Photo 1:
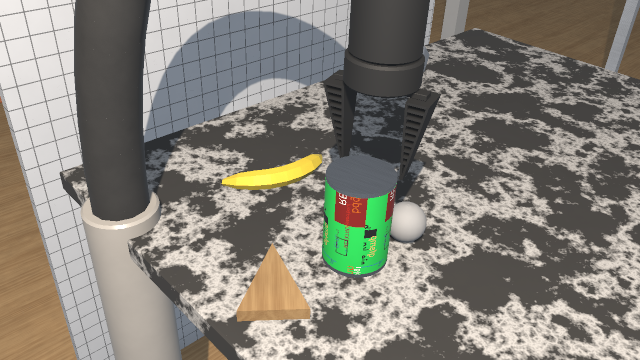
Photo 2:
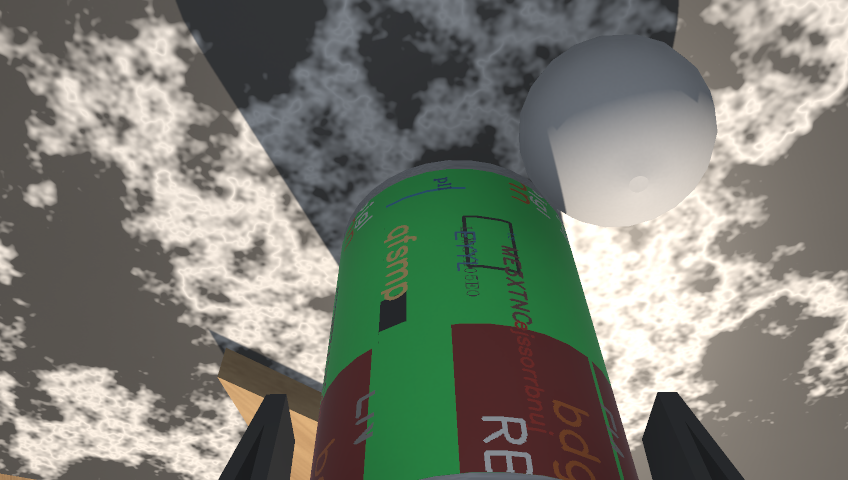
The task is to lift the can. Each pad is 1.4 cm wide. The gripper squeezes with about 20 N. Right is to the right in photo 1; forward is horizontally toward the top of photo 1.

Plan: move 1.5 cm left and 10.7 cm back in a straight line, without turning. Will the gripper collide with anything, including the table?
Yes.
